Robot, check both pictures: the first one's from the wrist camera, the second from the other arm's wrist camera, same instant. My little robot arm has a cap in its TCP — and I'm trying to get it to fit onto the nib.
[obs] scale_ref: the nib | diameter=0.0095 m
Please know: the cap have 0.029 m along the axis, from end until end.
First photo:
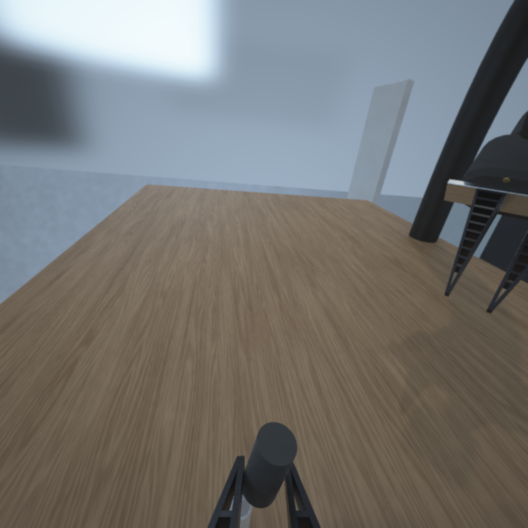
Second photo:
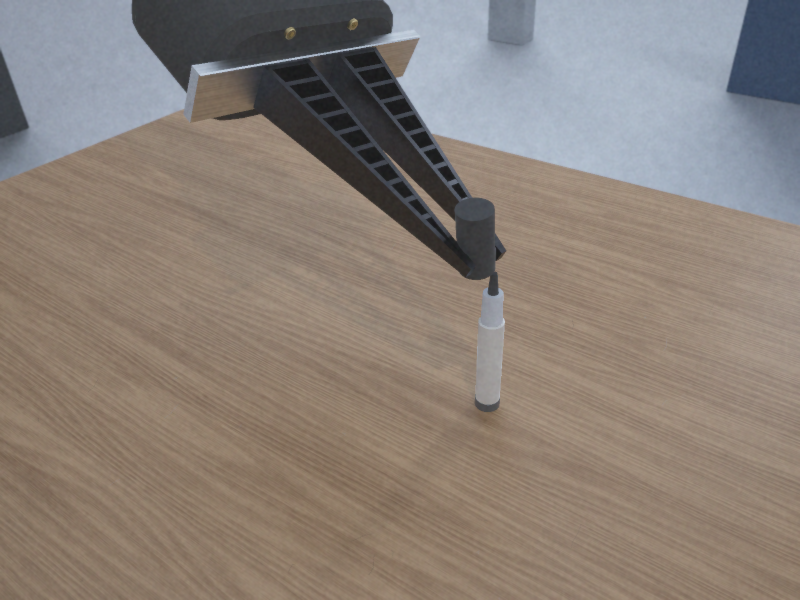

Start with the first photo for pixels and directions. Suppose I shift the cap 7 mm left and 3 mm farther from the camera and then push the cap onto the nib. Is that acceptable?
No. Tilt the cap's top 7 degrees left and 3 degrees closer to the camera, pivoting on its leading end. Then make that move, and guide it straight on.
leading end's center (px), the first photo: [259, 485]
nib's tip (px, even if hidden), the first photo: [243, 477]
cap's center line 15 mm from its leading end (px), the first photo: [267, 464]
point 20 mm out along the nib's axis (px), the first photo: [247, 450]
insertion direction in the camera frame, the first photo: [-0.10, 0.88, 0.45]
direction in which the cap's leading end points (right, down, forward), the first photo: [-0.23, 0.88, 0.42]
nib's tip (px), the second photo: [494, 273]
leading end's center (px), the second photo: [476, 268]
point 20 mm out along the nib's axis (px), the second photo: [496, 230]
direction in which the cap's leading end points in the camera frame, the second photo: [0.09, 0.73, 0.67]
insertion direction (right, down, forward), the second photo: [0.03, 0.81, 0.59]
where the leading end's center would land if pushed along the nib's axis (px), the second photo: [476, 276]
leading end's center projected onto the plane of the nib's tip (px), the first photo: [258, 489]
